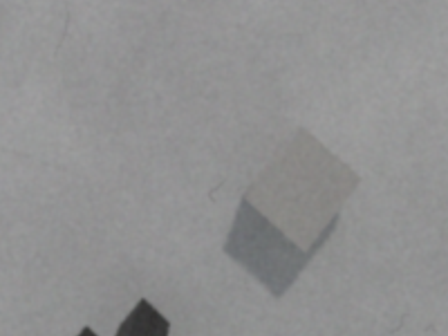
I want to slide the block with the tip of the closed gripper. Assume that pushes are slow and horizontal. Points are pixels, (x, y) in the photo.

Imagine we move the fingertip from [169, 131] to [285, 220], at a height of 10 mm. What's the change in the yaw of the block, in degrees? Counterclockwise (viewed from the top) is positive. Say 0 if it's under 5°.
43
